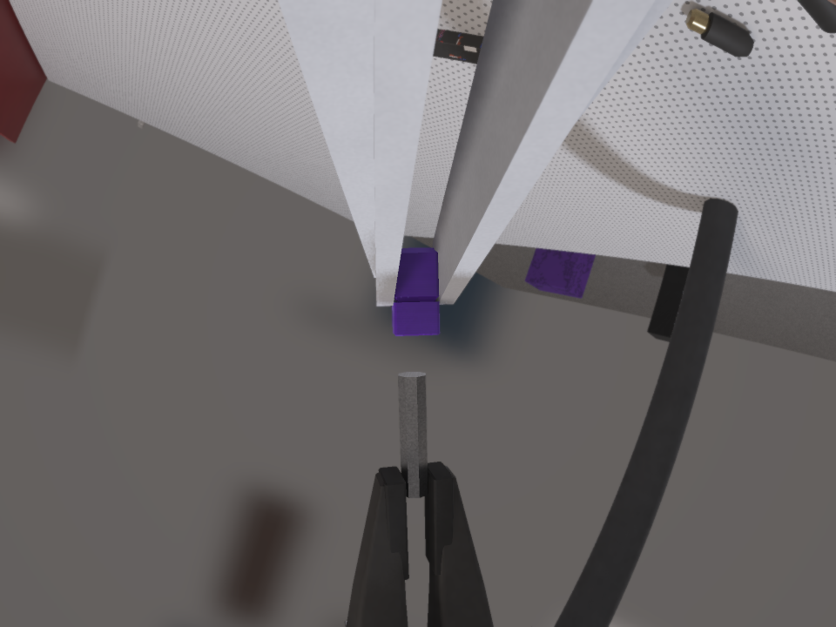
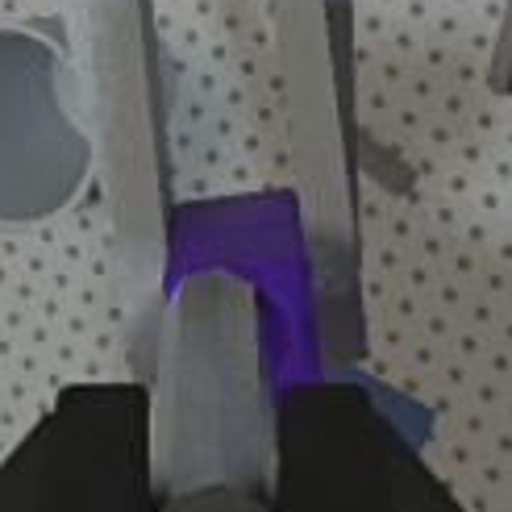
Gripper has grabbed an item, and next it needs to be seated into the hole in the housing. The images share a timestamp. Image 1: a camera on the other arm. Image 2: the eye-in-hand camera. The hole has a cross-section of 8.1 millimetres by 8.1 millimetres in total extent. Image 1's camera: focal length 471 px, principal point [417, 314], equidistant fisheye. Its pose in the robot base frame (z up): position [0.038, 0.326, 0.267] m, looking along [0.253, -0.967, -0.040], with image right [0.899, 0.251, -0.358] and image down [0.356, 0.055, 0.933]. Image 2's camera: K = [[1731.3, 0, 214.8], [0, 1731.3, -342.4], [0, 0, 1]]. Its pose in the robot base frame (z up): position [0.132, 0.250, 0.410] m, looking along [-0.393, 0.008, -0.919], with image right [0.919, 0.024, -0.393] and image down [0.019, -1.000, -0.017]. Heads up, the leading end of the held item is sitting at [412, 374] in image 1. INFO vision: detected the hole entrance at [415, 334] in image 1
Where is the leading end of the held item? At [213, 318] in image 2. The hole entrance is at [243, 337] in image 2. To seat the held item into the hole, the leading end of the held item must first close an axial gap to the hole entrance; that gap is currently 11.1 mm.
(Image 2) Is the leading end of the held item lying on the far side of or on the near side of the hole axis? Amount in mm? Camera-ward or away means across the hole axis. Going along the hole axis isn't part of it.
5 mm to the near side
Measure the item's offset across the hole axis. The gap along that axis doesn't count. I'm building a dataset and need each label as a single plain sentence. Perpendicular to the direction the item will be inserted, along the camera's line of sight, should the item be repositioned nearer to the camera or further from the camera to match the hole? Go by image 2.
It should be repositioned further from the camera.
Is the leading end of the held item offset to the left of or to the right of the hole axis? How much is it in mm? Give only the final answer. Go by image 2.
3 mm left
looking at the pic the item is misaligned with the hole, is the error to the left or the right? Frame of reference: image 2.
to the left
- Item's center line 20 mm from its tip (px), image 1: [413, 440]
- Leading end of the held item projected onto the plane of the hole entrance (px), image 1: [411, 335]
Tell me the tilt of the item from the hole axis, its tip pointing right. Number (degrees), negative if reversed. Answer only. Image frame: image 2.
-1
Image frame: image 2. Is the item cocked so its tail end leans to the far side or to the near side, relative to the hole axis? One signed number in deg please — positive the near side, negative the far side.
-3
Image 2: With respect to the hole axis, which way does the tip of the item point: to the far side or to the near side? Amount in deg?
3° to the near side
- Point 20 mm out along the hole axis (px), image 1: [417, 400]
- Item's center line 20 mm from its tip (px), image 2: [213, 425]
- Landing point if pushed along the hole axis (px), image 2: [215, 276]
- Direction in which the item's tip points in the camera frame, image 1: [-0.02, -1.00, -0.07]
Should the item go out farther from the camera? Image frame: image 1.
Yes
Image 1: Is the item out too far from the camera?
No
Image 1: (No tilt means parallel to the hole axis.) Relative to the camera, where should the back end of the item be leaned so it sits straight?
Toward the camera
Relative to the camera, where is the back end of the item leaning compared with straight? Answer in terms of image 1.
Away from the camera
